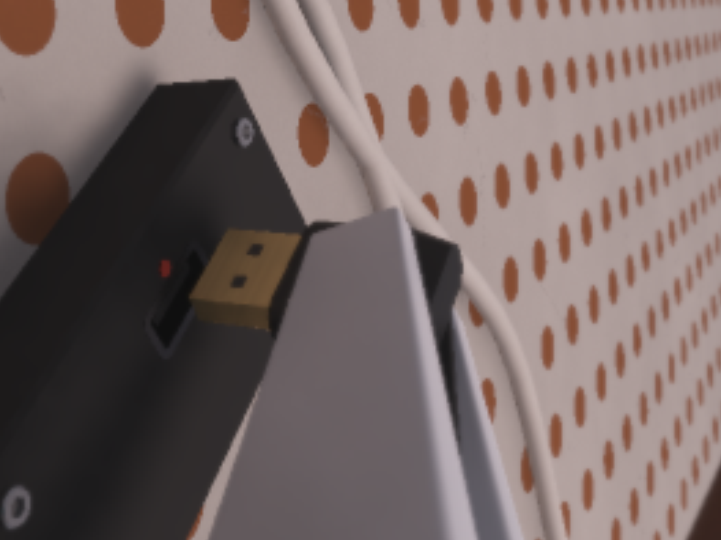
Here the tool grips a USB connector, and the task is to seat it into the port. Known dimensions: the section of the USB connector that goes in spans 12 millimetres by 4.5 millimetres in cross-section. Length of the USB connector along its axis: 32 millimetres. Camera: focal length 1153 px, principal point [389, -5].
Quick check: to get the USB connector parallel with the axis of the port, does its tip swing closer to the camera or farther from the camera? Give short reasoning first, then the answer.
If it were straight, the USB connector would be seen about 56° from end-on
It's seen about 60° from end-on
Its tail end leans 60 - 56 = 4° farther from the camera, so its tip points closer to the camera
Final answer: farther
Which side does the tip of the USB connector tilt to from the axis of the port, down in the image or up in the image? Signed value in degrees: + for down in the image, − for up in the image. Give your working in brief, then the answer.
Tip at [213, 273]
30 mm back along its center line: [431, 297]
If it were straight, that would be at [425, 274]
The difference has a component of 22.2 px down in the image
At about 8.68 px/mm, that's 22.2 / 8.68 = 2.6 mm
Its tail end leans asin(2.6 / 30) = 5° that way, so its tip points up in the image
Final answer: -5
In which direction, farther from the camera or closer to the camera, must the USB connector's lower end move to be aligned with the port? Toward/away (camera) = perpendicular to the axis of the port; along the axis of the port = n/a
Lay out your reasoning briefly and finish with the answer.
Tip at [213, 273], port at [180, 298]
Gap along the axis ≈ 2.5 mm
Pushed straight in, it lands at [196, 273]
Its miss has a component of 15.1 px farther from the camera
Scale that way ≈ 4.56 px/mm
Offset = 15.1 / 4.56 = 3.3 mm
Final answer: closer
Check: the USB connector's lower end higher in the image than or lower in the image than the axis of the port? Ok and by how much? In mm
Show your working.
Tip at [213, 273], port at [180, 298]
Gap along the axis ≈ 2.5 mm
Pushed straight in, it lands at [196, 273]
Its miss has a component of 24.9 px up in the image
Scale that way ≈ 8.03 px/mm
Offset = 24.9 / 8.03 = 3.1 mm
Final answer: higher, 3.1 mm
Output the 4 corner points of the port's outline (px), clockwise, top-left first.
[193, 247], [208, 275], [166, 351], [149, 323]
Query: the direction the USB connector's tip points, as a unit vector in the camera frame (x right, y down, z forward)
[-0.93, 0.00, 0.37]
